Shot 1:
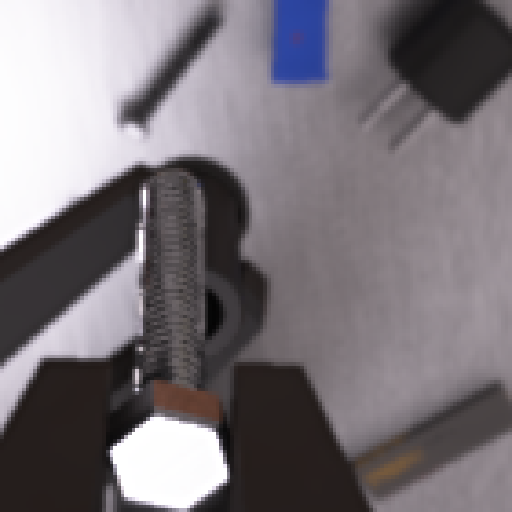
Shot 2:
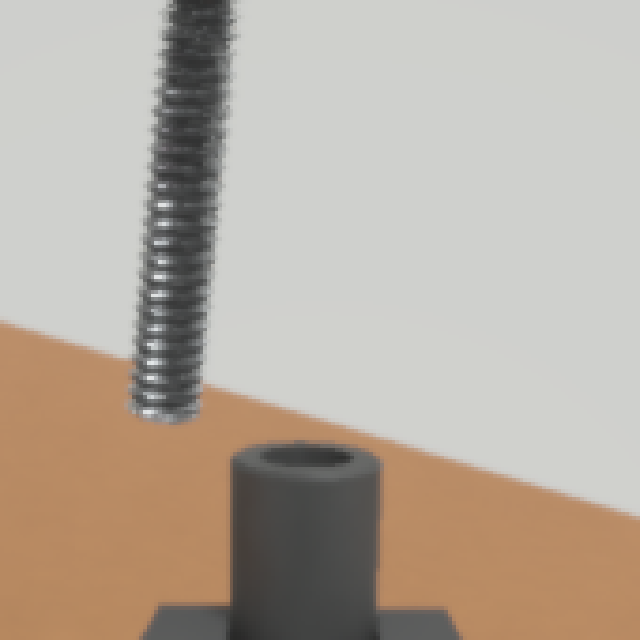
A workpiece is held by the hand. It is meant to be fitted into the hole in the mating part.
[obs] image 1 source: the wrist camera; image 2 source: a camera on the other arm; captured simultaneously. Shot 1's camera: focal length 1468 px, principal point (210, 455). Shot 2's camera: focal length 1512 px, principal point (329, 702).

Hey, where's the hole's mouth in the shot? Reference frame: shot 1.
(191, 314)

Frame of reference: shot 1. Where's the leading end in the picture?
(172, 194)

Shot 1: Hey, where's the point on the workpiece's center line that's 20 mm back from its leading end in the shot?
(171, 305)

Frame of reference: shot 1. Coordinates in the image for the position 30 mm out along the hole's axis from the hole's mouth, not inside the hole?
(190, 458)

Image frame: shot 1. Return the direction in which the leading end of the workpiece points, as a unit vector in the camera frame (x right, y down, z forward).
[-0.01, -0.63, 0.77]

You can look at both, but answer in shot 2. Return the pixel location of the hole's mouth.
(306, 456)

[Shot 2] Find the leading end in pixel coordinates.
(163, 413)

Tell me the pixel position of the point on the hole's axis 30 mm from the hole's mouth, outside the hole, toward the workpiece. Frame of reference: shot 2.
(313, 9)

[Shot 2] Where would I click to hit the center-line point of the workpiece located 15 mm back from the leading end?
(181, 217)

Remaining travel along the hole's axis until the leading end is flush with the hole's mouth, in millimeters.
1.4 mm

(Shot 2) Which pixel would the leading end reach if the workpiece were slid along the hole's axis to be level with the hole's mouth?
(163, 430)

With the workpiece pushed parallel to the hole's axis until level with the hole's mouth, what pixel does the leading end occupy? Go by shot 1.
(172, 189)

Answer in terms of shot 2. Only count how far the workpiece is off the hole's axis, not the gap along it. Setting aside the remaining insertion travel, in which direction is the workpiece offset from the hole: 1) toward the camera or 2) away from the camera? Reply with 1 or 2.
2

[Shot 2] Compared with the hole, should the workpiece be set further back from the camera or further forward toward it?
Further forward

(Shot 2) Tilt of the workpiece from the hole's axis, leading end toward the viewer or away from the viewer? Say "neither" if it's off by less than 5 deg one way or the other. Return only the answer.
Away

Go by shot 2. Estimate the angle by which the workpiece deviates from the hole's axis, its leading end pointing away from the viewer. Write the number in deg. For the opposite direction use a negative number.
6

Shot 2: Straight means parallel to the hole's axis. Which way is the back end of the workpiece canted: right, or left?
It's canted right.

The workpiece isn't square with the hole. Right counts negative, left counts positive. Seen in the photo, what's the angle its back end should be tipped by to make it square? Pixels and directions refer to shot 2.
6°

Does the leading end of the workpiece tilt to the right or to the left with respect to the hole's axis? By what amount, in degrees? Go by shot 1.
0 deg
